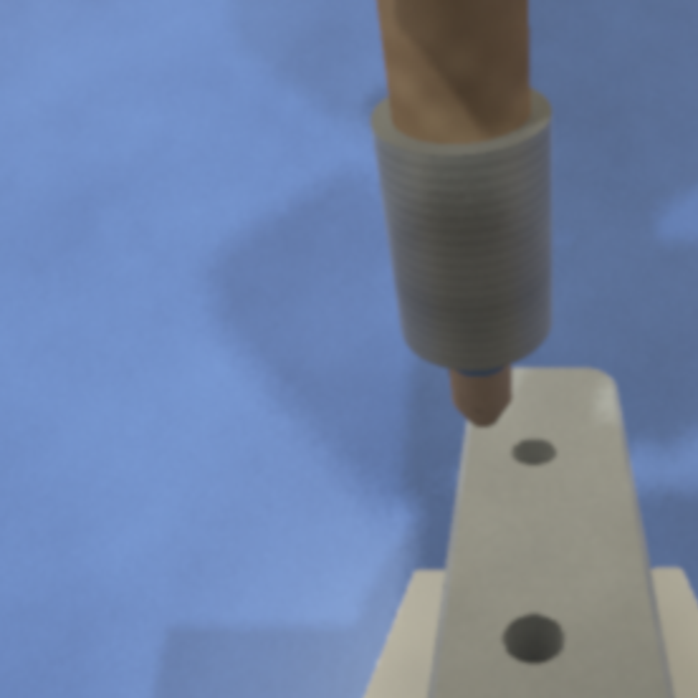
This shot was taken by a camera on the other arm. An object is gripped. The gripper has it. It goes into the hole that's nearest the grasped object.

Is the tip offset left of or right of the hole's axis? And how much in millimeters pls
Left, 3 mm

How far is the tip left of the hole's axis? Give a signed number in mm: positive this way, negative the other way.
3

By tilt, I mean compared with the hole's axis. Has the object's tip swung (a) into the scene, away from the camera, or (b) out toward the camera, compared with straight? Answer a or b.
a

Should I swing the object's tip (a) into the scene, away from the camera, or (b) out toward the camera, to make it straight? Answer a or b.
b

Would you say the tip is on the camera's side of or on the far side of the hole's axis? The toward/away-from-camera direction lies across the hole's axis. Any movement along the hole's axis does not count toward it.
Far side

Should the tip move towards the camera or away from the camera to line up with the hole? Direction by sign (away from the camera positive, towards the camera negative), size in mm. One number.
-1

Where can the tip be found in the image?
(483, 416)

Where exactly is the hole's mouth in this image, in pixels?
(534, 637)

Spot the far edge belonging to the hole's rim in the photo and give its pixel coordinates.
(532, 614)

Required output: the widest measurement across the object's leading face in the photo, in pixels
29 px

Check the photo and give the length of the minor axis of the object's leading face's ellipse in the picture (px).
21 px

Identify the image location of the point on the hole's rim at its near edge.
(535, 663)

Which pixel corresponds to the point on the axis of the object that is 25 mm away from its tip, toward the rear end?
(455, 31)

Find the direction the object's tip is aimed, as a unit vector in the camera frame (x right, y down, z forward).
[0.03, 0.81, 0.58]

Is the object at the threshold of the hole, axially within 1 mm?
No

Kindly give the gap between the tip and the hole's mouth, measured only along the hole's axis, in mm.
17 mm

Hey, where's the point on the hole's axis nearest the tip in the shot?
(527, 426)

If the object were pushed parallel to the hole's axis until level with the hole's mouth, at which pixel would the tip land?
(494, 624)
